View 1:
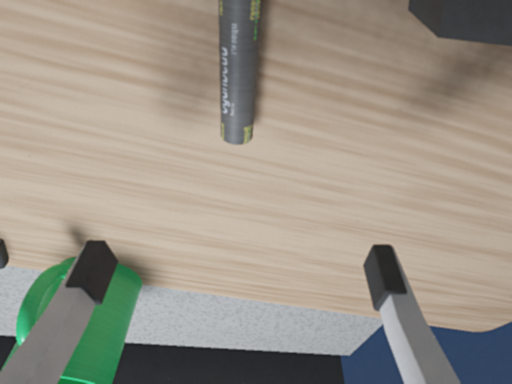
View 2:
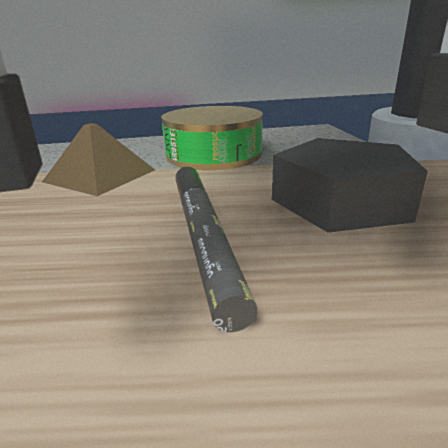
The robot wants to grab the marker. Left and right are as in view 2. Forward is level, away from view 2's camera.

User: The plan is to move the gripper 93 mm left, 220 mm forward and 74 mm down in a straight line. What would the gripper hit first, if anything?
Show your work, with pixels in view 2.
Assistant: Path of the gripper's tip: [265, 150] to [131, 165]
Height above the table: 68 mm to -6 mm
After 185 mm, a finger hits the can at [215, 152].
Answer: The can
